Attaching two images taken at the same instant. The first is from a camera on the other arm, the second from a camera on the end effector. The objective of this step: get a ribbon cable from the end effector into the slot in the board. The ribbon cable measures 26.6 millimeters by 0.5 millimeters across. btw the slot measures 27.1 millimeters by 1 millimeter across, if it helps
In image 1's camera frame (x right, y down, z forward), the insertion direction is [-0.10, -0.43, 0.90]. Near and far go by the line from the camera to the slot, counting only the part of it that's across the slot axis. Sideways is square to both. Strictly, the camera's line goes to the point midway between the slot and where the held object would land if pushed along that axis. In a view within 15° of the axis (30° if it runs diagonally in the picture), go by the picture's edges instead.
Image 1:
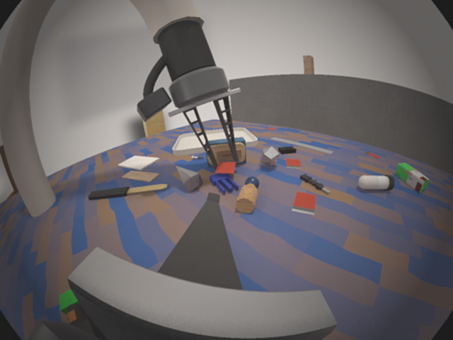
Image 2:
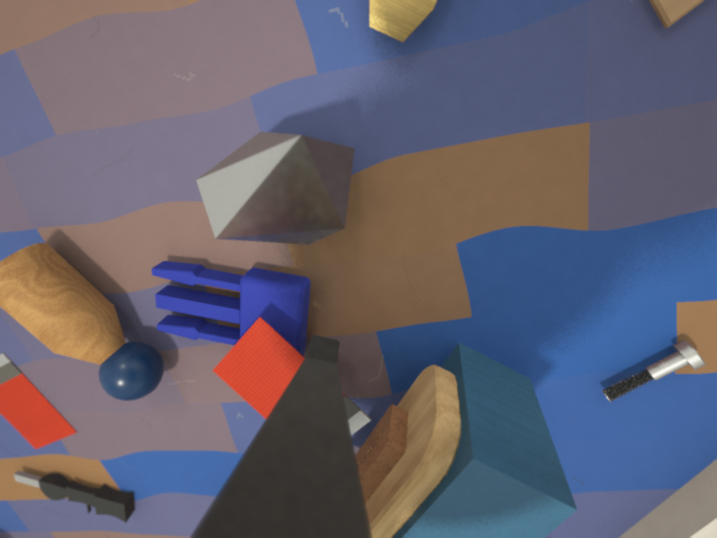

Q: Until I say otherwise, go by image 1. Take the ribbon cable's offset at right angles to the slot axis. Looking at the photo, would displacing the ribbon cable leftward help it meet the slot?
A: No
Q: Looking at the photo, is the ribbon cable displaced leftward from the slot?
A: Yes
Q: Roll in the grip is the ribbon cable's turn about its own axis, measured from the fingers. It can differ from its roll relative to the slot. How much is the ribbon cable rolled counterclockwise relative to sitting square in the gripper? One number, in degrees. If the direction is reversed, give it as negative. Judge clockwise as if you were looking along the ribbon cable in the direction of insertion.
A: -13
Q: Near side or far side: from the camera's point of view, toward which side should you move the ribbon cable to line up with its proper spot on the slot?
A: Near side
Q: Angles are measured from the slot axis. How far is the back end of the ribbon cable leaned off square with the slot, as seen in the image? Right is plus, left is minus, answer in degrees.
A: -16°
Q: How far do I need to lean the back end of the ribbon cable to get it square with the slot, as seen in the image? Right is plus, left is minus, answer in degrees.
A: 16°
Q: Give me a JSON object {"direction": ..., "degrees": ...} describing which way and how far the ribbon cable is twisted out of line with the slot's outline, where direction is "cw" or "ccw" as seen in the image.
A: {"direction": "cw", "degrees": 2}
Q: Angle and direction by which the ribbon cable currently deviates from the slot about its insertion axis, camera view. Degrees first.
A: 2° clockwise
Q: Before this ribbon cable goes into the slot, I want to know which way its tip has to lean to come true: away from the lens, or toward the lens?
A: Away from the lens
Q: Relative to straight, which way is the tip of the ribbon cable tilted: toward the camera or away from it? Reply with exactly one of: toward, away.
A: toward
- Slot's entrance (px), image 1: (229, 155)
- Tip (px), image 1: (228, 158)
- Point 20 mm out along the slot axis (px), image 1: (230, 159)
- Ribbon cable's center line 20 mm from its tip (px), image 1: (226, 165)
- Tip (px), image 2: (341, 442)
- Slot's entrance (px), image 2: (357, 467)
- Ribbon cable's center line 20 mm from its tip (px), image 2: (290, 395)
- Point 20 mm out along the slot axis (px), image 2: (294, 436)
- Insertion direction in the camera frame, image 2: [0.89, 0.45, 0.05]
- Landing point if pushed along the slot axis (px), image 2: (363, 453)
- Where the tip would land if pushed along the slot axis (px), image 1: (227, 157)
